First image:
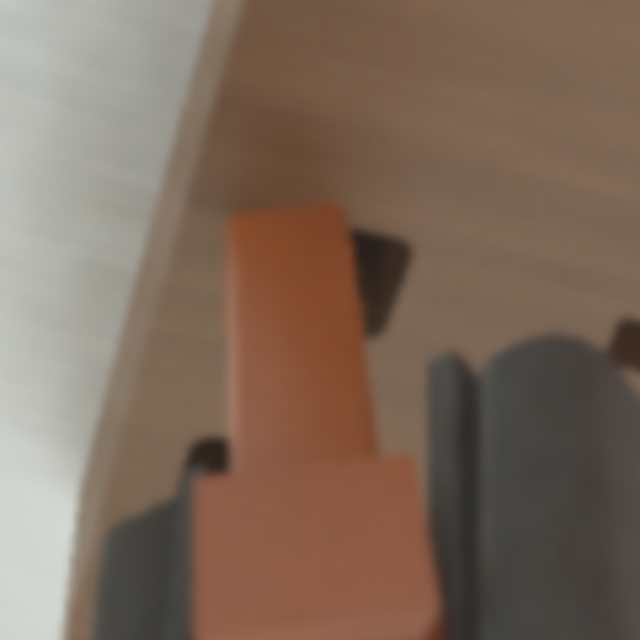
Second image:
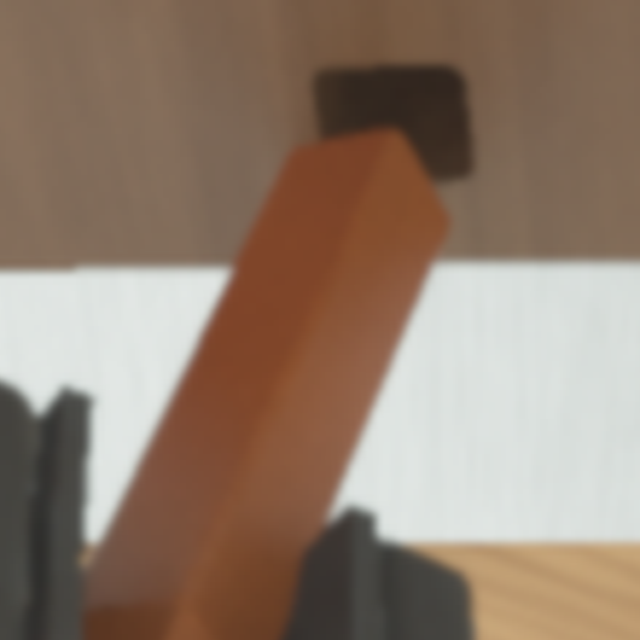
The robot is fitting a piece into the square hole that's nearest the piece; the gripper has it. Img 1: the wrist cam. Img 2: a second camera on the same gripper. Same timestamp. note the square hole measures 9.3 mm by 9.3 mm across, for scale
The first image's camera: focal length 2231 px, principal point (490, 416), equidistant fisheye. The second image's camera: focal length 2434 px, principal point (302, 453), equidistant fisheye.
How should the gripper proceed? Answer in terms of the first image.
Swing the piece's rear end 3 degrees left and 12 degrees farther from the camera, pivoting on its tip. Turn it 21 degrees clockwise, as seen from its rear end. Shift the piece 3 mm right and 3 mm farther from the camera. Then push it straight in.
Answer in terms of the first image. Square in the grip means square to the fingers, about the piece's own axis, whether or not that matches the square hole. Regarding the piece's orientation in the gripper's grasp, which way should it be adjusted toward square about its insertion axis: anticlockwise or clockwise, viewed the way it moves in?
Anticlockwise
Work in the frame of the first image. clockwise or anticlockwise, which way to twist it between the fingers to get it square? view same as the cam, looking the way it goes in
anticlockwise
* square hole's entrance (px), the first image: (336, 279)
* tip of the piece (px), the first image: (291, 262)
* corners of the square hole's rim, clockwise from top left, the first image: (288, 212), (418, 241), (381, 343), (255, 316)
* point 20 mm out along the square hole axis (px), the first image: (336, 469)
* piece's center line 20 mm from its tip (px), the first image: (302, 400)
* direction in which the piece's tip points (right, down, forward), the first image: [-0.11, -0.48, 0.87]
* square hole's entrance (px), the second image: (394, 125)
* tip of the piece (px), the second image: (369, 189)
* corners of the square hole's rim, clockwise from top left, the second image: (308, 67), (464, 63), (477, 181), (327, 184)
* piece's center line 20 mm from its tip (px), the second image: (262, 427)
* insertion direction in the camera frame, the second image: [0.11, -0.74, 0.66]
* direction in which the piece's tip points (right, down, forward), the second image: [0.32, -0.73, 0.61]
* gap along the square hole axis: 2 mm
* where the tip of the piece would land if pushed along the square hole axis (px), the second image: (372, 171)
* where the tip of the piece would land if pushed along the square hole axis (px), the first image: (291, 248)
